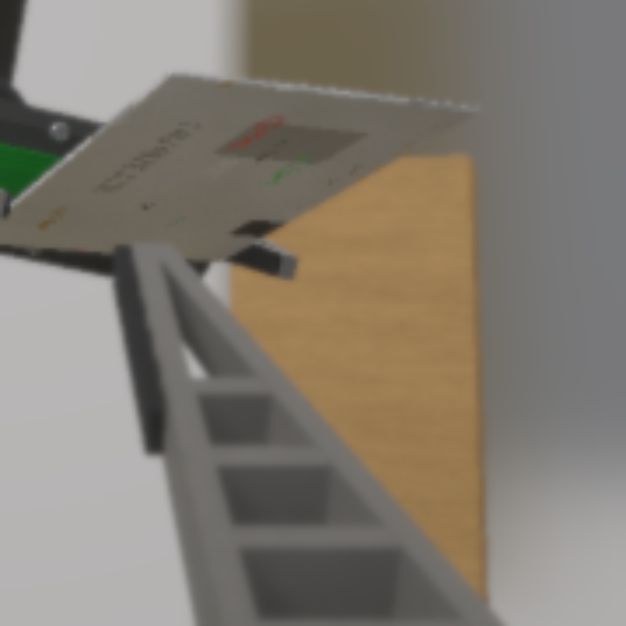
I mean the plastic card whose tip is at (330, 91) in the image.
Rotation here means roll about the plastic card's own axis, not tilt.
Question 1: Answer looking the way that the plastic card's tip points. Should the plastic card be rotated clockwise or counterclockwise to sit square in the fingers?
Counterclockwise
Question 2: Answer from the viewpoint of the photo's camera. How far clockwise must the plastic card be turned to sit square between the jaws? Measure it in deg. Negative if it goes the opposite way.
7
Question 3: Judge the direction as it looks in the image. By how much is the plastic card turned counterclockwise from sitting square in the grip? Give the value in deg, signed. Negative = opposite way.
7
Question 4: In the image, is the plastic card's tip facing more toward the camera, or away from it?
Toward
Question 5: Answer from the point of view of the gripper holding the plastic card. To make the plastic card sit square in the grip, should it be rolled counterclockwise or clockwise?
Counterclockwise
